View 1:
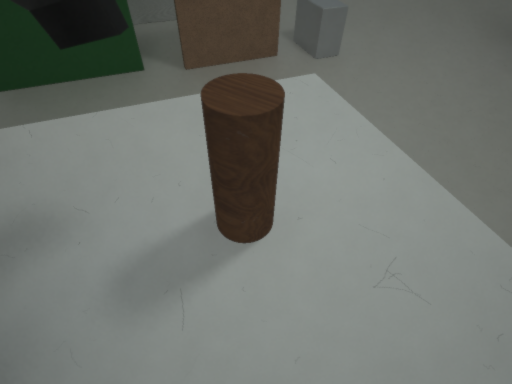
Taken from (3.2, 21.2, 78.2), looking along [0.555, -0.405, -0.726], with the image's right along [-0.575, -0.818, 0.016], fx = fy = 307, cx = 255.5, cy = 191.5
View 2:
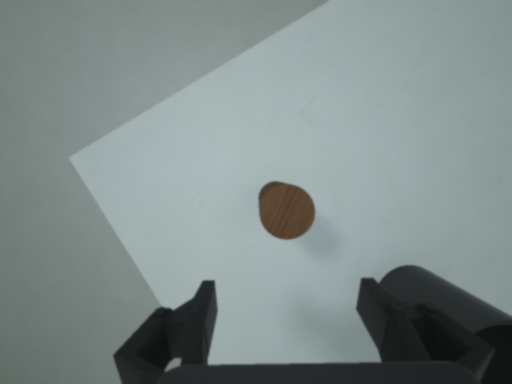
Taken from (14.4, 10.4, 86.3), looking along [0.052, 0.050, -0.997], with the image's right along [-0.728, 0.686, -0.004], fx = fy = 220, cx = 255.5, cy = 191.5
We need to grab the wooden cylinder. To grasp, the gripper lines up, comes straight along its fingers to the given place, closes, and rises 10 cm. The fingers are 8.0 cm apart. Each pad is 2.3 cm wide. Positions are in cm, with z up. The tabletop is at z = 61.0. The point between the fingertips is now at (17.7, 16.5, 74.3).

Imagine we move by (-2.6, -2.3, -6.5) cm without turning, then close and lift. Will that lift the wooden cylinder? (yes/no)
yes
